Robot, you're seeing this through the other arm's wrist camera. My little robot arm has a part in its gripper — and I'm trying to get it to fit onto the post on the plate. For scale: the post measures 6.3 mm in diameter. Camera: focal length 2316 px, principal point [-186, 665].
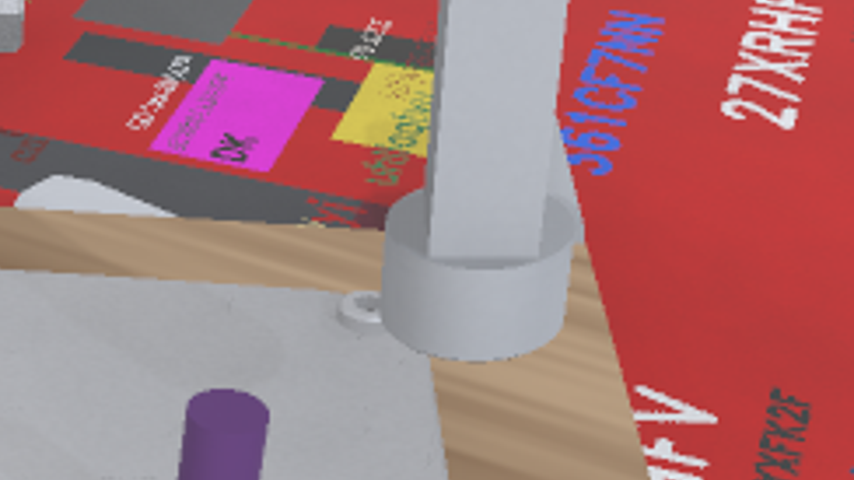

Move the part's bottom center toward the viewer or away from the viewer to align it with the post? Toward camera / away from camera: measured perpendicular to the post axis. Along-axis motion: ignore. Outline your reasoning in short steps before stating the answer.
Bottom at [470, 316], post at [228, 411]
Gap along the axis ≈ 0.8 mm
Pushed straight on, it lands at [468, 325]
Its miss has a component of 119.3 px away from the viewer
Scale that way ≈ 6.73 px/mm
Offset = 119.3 / 6.73 = 17.7 mm
Final answer: toward
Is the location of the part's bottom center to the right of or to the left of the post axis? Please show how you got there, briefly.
Bottom at [470, 316], post at [228, 411]
Gap along the axis ≈ 0.8 mm
Pushed straight on, it lands at [468, 325]
Its miss has a component of 221.6 px to the right
Scale that way ≈ 13.16 px/mm
Offset = 221.6 / 13.16 = 16.8 mm
Final answer: right
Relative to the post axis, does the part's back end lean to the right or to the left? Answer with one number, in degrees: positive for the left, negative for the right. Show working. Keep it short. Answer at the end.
Bottom at [470, 316]
20 mm back along its center line: [493, 82]
If it were straight, that would be at [520, 81]
The difference has a component of 26.7 px to the left
At about 13.93 px/mm, that's 26.7 / 13.93 = 1.9 mm
Its back end leans asin(1.9 / 20) = 5° that way, so its bottom points to the right
Final answer: +5
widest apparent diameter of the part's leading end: 184 px
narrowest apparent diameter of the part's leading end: 92 px
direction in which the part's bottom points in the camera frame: [0.09, 0.77, 0.63]
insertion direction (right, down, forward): [-0.01, 0.77, 0.63]
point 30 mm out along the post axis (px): [281, 34]
